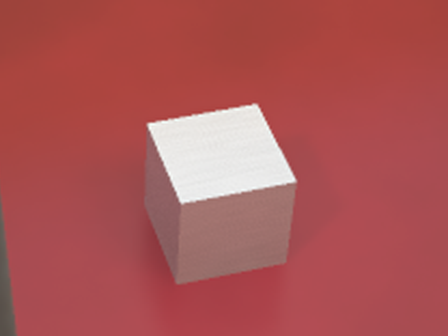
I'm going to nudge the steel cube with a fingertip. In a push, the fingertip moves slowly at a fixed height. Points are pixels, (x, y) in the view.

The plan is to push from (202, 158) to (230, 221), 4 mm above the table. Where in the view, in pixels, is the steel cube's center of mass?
(216, 193)

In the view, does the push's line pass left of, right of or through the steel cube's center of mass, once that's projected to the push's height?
Right of it

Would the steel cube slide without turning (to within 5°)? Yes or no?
No
